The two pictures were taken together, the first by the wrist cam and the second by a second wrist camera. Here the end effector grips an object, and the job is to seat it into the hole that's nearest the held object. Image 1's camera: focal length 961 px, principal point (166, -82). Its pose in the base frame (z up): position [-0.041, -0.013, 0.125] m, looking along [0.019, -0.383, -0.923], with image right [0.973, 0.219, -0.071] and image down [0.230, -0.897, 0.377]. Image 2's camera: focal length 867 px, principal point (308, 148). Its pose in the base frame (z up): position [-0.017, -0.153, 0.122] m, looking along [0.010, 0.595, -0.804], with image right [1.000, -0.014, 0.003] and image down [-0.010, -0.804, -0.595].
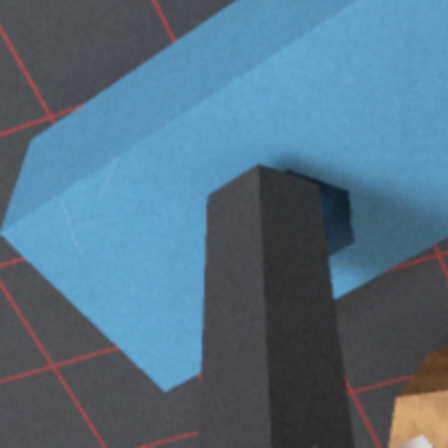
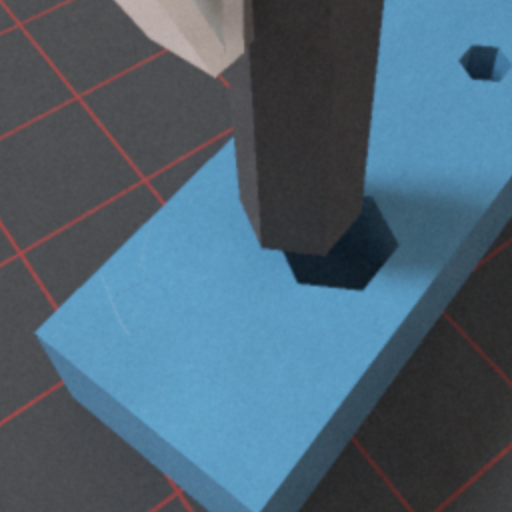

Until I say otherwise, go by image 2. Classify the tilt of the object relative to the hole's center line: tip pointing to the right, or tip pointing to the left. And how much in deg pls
0°

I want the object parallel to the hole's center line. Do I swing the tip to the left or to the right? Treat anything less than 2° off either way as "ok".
ok

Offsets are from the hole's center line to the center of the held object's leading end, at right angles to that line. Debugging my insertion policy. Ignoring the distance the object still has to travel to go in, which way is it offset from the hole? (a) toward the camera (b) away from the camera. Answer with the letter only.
b

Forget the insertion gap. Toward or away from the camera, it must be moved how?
Toward the camera

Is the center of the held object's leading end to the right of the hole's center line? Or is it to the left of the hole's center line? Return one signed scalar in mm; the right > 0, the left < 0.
-4.9

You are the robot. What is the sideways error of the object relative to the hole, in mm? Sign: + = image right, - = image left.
-4.9 mm
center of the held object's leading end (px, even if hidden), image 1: (266, 210)
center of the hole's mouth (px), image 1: (295, 221)
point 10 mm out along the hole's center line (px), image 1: (299, 276)
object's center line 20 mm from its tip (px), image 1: (272, 329)
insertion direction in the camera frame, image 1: [0.07, -0.38, 0.92]
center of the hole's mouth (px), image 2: (336, 238)
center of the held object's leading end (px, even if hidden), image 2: (300, 210)
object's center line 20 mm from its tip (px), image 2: (300, 115)
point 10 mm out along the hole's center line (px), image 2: (338, 197)
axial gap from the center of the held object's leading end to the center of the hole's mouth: 2.6 mm
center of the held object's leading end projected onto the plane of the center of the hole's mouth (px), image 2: (300, 221)
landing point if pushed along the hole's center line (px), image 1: (265, 197)
